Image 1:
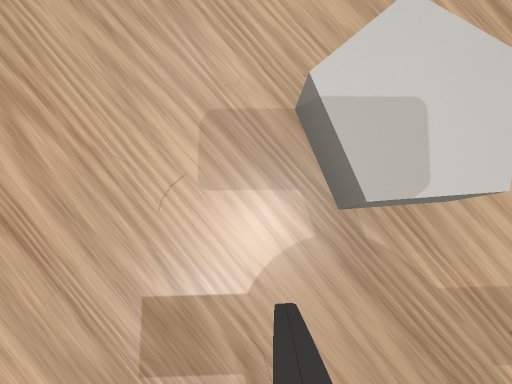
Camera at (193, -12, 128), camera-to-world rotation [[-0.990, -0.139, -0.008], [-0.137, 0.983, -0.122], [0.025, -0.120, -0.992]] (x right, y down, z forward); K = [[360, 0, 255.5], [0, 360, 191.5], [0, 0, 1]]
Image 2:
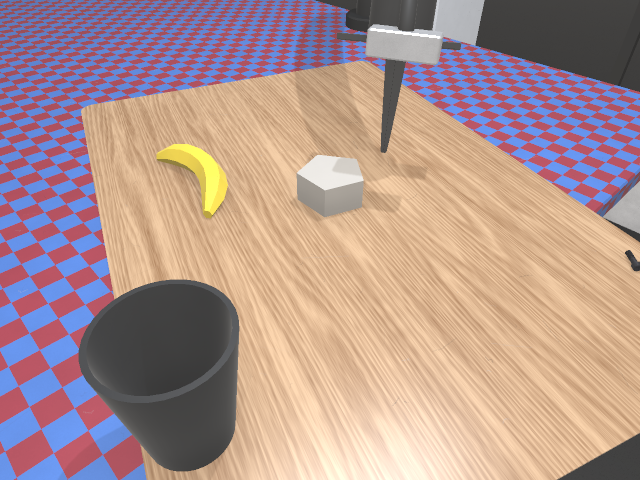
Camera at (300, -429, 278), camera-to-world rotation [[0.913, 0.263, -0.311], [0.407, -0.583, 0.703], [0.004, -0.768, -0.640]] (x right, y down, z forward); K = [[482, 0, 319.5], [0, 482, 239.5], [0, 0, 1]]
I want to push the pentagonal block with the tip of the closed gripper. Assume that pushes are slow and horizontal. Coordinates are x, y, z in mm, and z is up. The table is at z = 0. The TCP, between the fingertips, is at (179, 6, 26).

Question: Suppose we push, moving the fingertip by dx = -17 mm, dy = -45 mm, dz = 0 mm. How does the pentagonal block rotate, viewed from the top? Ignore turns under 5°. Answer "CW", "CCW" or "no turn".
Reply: no turn

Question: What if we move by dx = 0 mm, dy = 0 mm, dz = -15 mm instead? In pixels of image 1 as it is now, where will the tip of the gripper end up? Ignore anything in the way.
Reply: (279, 299)

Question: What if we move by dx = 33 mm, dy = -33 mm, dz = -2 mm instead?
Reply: (186, 177)

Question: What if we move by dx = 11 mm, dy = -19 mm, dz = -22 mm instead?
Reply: (253, 236)

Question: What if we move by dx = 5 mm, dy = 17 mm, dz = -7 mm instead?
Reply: (257, 361)
